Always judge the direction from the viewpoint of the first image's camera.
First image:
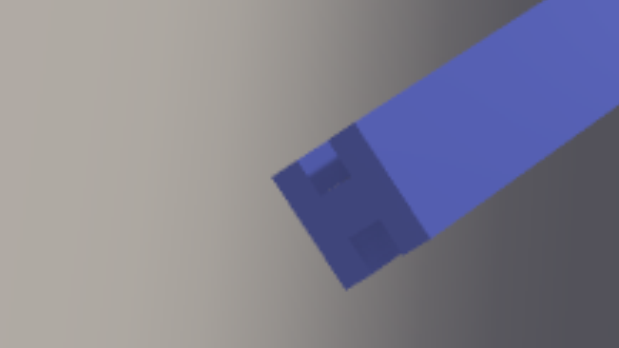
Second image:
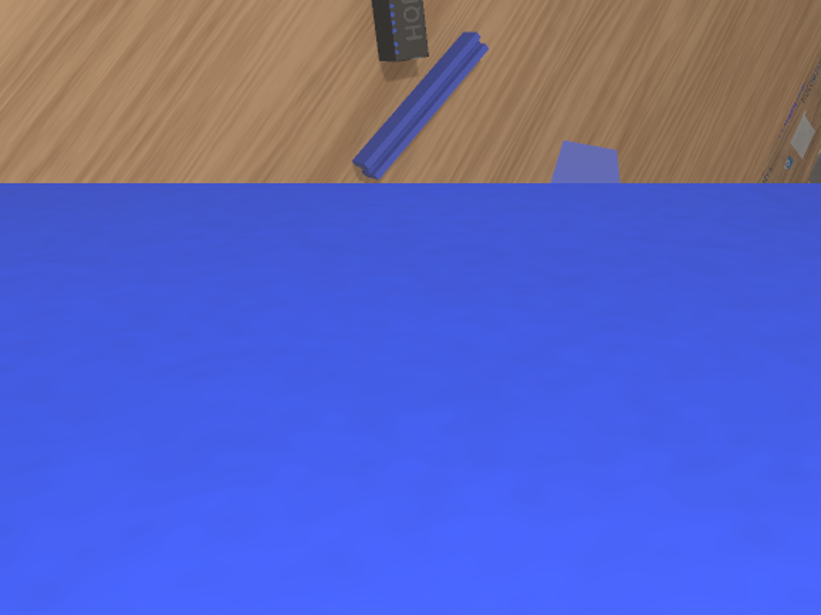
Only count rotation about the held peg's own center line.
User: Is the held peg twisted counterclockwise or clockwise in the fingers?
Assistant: Counterclockwise
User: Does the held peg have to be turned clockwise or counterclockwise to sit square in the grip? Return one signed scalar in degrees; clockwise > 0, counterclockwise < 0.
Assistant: 10
